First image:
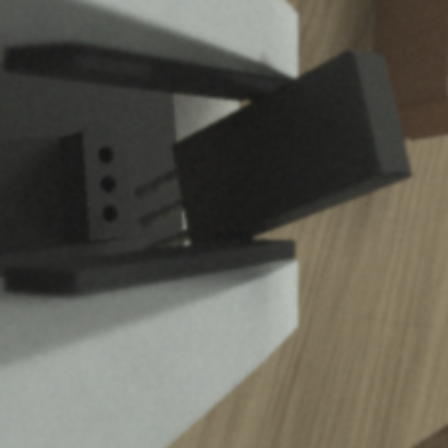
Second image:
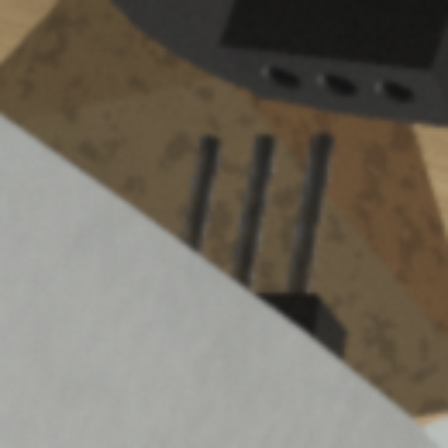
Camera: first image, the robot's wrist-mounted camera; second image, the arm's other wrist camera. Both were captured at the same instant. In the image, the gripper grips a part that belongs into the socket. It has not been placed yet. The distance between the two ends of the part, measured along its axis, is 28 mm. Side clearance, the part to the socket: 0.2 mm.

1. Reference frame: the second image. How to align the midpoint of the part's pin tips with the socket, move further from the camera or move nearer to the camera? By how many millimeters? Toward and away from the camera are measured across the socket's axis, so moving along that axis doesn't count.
nearer, 3.5 mm
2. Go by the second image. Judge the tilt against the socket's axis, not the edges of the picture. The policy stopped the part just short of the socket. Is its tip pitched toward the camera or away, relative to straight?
Its tip is pitched away from the camera.
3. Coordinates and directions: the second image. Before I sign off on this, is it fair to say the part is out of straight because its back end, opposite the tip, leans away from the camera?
No
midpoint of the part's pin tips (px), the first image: x=143, y=221
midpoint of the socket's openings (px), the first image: x=108, y=184
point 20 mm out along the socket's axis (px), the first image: x=263, y=150
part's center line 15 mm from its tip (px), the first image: x=255, y=170
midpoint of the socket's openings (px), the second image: x=337, y=85
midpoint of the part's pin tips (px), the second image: x=266, y=139
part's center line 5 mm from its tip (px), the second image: x=247, y=248
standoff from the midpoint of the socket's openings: 1.8 mm
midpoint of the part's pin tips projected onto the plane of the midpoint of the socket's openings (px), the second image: x=279, y=101
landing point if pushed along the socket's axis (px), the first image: x=132, y=223
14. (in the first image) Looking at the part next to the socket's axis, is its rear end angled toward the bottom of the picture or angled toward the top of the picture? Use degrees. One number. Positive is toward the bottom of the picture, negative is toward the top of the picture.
-9
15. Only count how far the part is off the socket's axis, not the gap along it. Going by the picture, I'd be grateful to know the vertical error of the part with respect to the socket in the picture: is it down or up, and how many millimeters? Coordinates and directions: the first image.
Down, 3.7 mm
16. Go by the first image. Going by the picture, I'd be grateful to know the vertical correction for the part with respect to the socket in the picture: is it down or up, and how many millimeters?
Up, 3.7 mm
